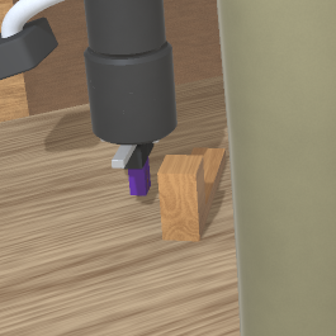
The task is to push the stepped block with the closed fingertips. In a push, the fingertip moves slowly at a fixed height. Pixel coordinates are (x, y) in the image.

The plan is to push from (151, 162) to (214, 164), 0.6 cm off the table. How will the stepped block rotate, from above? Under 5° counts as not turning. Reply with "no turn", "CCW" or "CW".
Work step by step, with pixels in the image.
In the image, it goes mostly right.
The center of mass is at (190, 190). Projected to the push's height, it's at (191, 203).
The push's line passes above the center of mass.
Pushing right, above the center of mass, turns it clockwise.
Answer: CW
